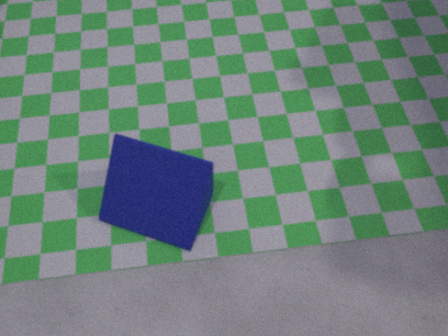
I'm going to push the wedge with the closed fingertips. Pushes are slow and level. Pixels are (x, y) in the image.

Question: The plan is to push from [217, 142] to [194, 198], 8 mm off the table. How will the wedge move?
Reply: It slides, and turns clockwise by about 25° (seen from above).
